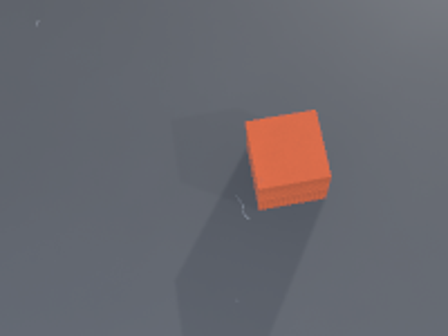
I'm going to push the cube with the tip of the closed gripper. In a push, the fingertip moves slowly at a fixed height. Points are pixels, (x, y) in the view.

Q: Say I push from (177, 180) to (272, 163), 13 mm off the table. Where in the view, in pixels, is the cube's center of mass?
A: (286, 161)

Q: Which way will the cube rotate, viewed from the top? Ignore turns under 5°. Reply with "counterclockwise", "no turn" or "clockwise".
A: no turn
